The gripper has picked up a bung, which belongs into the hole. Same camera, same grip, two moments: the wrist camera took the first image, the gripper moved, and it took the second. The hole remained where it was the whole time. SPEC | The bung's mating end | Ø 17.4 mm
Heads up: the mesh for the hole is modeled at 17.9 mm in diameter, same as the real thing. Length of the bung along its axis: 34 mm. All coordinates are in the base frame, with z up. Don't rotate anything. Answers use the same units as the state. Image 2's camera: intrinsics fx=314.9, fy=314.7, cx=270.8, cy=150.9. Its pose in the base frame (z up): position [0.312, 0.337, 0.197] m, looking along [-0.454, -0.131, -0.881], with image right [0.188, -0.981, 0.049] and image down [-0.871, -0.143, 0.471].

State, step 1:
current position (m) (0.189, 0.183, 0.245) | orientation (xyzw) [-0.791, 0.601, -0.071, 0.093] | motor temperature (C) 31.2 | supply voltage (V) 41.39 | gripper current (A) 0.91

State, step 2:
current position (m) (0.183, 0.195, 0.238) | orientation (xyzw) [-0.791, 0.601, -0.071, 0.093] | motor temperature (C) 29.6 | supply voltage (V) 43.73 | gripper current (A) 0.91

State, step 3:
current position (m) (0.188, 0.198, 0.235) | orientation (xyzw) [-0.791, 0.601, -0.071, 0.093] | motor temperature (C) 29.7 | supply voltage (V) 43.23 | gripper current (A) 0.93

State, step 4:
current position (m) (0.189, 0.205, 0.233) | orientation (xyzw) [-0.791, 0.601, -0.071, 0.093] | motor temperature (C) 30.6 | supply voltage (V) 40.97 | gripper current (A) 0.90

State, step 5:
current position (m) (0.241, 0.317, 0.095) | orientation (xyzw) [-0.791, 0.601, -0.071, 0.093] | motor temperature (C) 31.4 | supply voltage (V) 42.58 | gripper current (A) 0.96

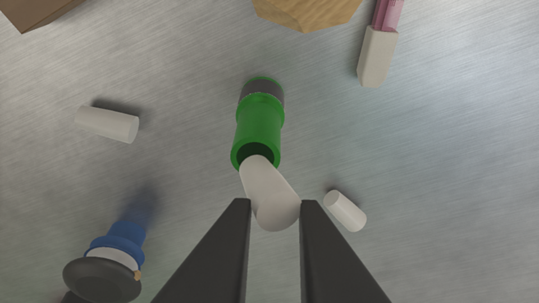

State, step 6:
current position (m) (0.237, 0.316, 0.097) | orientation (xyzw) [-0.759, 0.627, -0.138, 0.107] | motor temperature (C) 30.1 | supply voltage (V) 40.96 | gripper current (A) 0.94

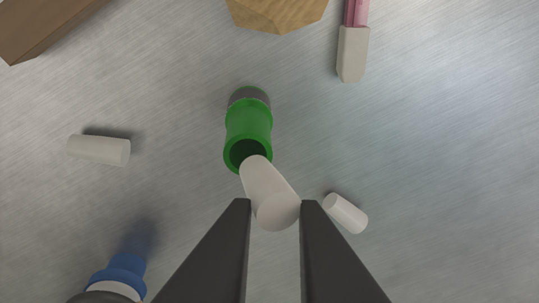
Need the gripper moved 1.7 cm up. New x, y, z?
(0.237, 0.316, 0.114)
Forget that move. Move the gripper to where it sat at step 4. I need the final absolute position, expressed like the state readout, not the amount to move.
(0.189, 0.205, 0.233)
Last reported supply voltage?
40.96 V
